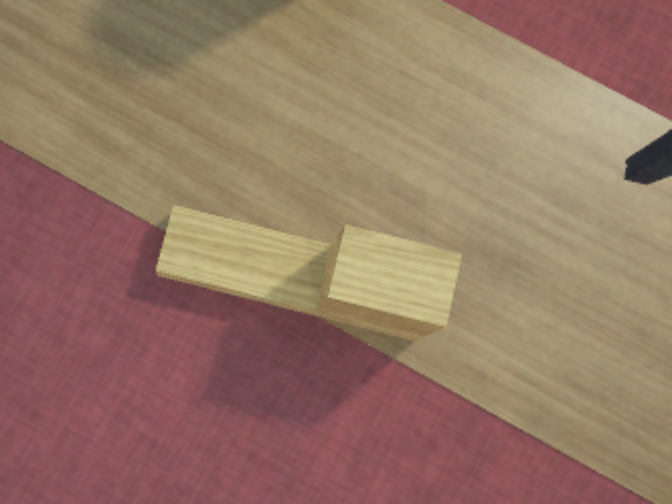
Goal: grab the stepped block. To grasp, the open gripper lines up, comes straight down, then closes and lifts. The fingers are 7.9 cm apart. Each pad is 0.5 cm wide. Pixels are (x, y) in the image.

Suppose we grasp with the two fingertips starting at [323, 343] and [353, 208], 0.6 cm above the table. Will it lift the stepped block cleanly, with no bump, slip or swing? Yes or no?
Yes
